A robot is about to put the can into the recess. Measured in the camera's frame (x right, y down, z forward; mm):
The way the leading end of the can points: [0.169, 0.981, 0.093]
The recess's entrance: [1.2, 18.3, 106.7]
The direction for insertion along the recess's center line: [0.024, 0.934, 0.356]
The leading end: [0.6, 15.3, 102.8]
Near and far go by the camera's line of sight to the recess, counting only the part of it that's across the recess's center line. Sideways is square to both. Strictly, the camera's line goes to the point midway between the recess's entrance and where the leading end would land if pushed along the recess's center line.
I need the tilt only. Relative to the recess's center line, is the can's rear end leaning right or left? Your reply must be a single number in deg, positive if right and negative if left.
-8
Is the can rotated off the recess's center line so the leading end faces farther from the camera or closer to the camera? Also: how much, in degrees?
closer, 15 deg
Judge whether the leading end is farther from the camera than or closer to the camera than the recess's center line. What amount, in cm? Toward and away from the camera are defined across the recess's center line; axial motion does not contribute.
closer, 0.3 cm
